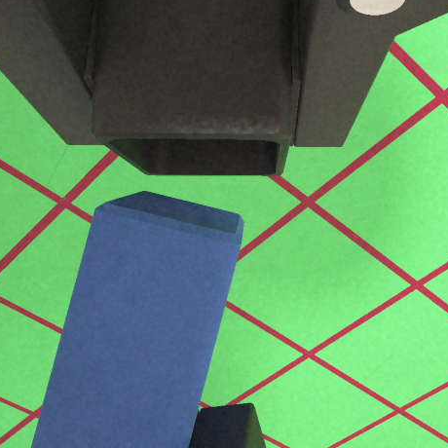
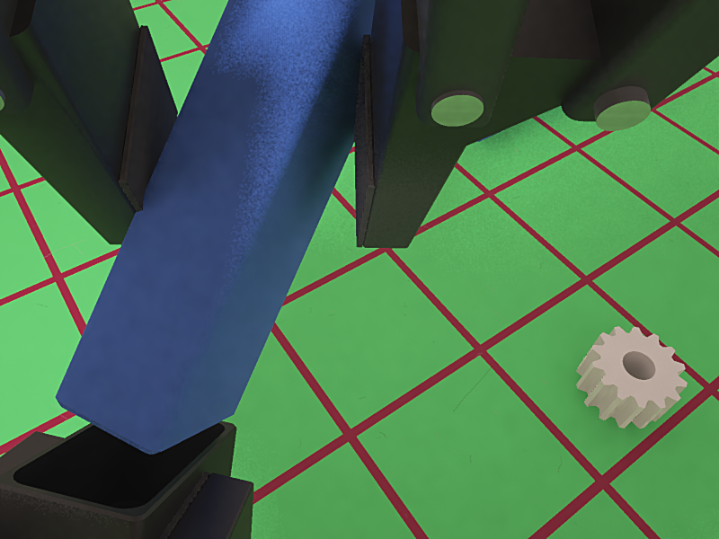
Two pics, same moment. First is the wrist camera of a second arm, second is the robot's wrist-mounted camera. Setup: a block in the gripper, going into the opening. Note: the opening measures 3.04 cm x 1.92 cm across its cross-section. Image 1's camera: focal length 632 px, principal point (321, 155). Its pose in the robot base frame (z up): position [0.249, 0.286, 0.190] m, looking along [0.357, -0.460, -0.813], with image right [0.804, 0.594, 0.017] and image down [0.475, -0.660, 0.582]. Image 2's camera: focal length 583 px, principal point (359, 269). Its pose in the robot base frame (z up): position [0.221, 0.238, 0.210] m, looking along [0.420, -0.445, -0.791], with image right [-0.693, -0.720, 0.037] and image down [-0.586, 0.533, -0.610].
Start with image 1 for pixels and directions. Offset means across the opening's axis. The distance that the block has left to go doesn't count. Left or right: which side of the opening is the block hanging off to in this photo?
left
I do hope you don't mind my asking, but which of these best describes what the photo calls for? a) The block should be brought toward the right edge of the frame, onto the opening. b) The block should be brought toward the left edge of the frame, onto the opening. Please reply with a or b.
a
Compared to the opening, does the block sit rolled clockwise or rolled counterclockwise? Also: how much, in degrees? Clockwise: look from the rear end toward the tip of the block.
clockwise, 2°
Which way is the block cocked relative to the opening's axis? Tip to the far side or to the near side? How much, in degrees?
near side, 10°
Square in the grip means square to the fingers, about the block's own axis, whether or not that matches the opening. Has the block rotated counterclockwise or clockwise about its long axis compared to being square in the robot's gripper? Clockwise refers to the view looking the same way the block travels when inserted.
clockwise
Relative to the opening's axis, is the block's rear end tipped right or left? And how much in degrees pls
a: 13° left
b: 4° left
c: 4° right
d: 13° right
a
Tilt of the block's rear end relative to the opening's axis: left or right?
left
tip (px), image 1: (183, 209)
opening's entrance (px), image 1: (205, 160)
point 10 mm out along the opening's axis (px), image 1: (203, 236)
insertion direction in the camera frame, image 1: [-0.01, -0.99, 0.16]
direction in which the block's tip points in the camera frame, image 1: [0.25, -0.97, 0.03]
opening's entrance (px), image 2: (133, 448)
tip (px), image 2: (153, 411)
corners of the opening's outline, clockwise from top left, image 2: (1, 479), (130, 402), (230, 425), (136, 513)
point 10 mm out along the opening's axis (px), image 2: (139, 385)
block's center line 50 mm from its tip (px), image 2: (287, 106)
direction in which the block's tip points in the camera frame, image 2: [-0.41, 0.91, 0.01]
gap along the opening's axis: 6.5 mm
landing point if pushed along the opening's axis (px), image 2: (149, 451)
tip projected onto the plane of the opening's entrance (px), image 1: (184, 160)
